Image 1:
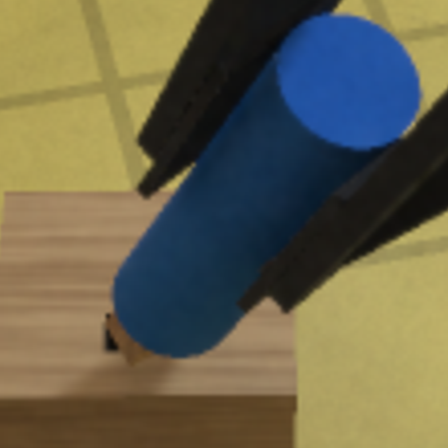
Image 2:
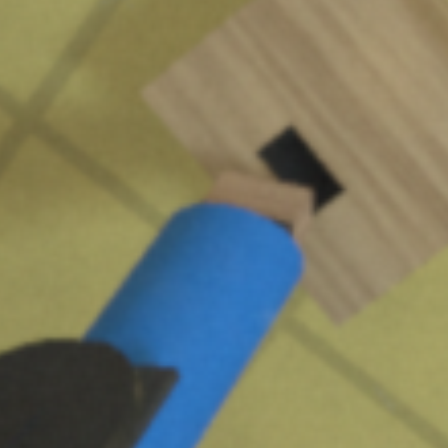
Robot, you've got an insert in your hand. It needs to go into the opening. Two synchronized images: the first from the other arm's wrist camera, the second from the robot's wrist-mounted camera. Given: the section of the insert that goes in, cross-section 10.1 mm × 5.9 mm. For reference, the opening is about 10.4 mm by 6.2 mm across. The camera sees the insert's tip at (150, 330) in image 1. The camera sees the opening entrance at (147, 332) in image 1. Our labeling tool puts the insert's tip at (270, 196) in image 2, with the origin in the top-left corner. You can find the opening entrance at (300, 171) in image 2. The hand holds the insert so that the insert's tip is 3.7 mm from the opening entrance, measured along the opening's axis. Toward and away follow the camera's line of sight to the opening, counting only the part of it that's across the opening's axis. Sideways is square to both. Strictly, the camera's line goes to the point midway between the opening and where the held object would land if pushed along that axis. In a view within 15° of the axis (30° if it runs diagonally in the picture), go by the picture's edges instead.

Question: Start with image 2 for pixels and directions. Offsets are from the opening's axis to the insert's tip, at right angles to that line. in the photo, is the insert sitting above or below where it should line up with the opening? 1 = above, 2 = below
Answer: 2

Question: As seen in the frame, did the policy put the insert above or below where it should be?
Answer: Below
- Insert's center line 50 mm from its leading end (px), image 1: (325, 111)
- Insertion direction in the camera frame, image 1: [0.02, 0.54, 0.84]
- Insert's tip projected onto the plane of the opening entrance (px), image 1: (152, 351)
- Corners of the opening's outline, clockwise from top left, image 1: (105, 313), (190, 313), (189, 352), (102, 352)
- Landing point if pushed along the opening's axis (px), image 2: (287, 189)
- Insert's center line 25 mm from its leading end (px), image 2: (161, 358)

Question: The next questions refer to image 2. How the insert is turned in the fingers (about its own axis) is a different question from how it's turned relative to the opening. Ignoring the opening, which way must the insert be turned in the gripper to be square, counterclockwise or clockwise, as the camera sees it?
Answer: It must be turned counterclockwise in the gripper.

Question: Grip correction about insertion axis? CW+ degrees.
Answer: -12°

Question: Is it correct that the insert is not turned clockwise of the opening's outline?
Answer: Yes

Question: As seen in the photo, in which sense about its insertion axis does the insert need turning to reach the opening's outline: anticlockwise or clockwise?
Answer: clockwise
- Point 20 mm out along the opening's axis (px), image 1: (137, 211)

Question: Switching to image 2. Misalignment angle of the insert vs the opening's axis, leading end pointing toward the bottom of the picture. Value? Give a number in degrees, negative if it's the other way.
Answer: -25

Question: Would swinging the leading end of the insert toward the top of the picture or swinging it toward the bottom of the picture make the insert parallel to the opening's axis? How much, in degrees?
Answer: Down, 25°
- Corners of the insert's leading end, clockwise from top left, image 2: (228, 170), (311, 189), (311, 222), (230, 204)

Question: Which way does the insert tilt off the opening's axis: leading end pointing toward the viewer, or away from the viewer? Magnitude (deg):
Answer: Toward, 11°

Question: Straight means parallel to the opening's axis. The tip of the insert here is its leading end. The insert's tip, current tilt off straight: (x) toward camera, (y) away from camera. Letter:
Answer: x
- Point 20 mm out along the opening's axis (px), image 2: (200, 214)

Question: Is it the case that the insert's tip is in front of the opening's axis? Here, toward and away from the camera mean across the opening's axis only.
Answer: No

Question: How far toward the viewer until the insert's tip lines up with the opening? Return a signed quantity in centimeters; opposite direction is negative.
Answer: 0.27

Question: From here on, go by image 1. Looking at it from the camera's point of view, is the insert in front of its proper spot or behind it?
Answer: front
